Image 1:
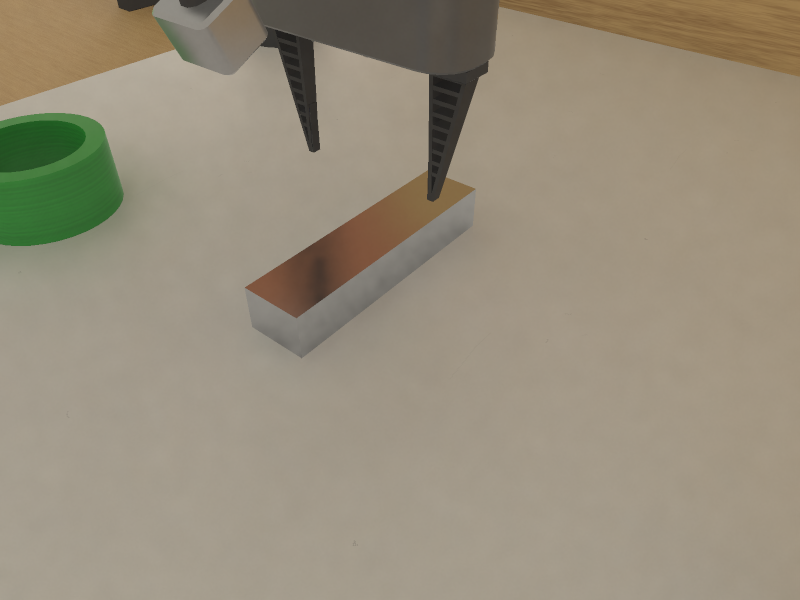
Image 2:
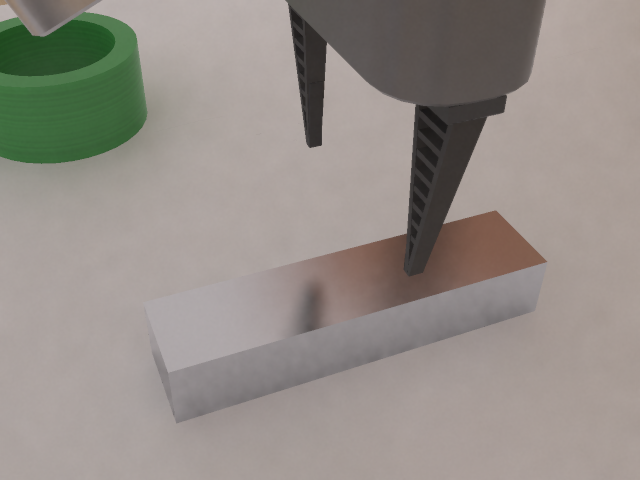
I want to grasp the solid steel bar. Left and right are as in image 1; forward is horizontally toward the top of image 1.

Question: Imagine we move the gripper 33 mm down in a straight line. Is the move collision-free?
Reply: Yes.
